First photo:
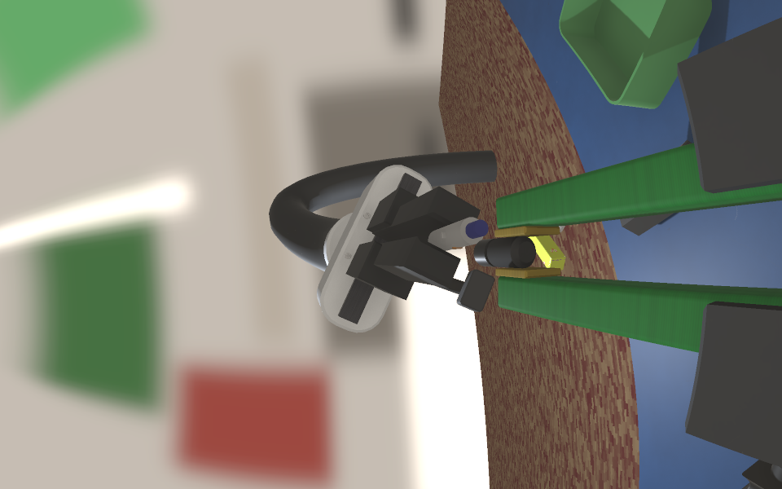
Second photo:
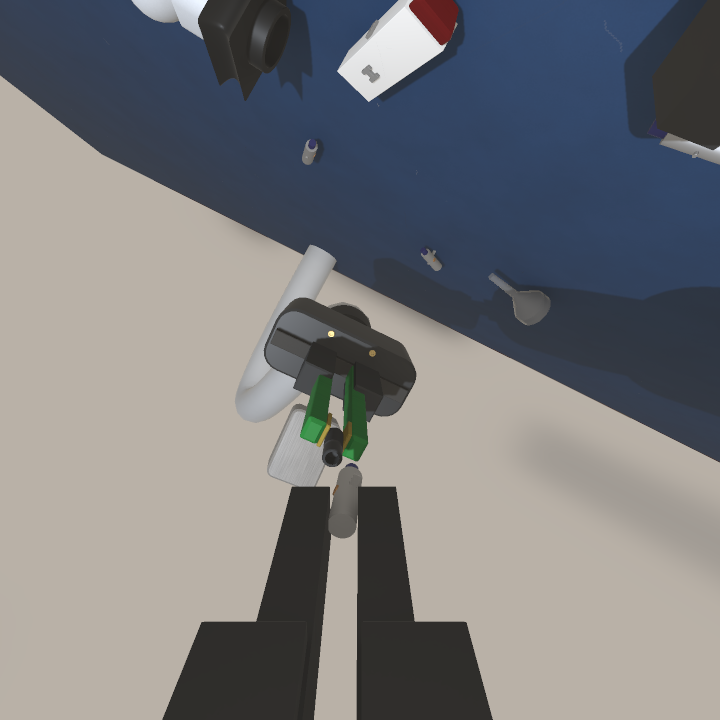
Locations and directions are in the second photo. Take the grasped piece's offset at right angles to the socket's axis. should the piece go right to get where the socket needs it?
no
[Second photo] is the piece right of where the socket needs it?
yes
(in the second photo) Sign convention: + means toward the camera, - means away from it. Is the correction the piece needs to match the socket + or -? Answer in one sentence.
The correction is +.
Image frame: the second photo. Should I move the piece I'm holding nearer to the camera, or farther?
I should move it nearer.
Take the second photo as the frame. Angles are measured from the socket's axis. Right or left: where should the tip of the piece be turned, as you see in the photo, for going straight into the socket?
left
